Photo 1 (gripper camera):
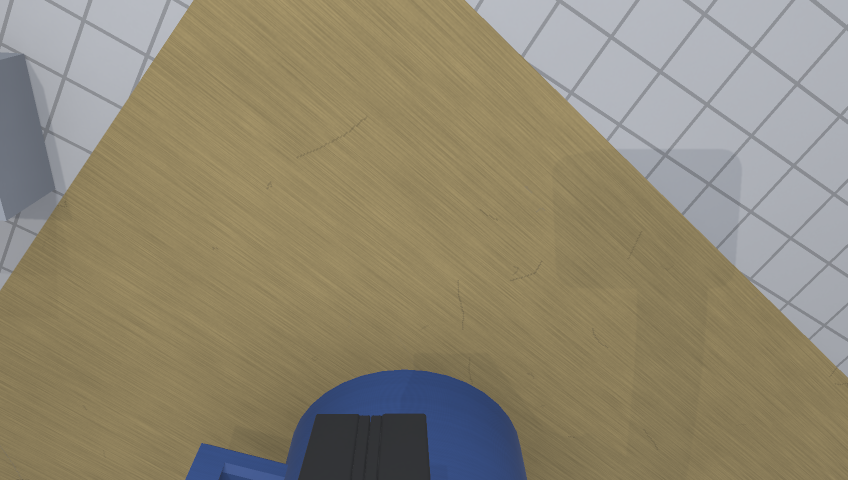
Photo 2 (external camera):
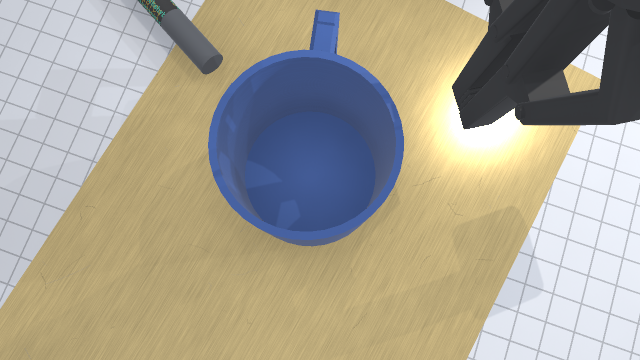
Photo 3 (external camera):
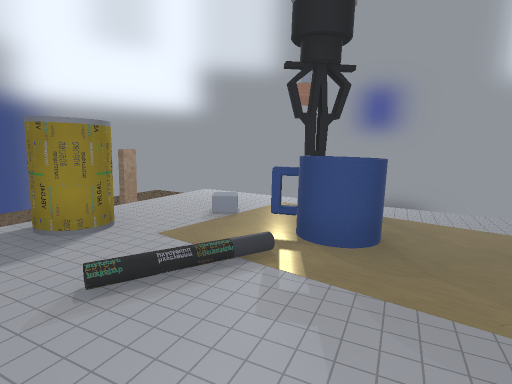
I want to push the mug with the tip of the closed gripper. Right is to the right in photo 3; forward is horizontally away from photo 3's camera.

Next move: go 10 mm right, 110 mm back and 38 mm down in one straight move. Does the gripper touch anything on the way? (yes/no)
yes
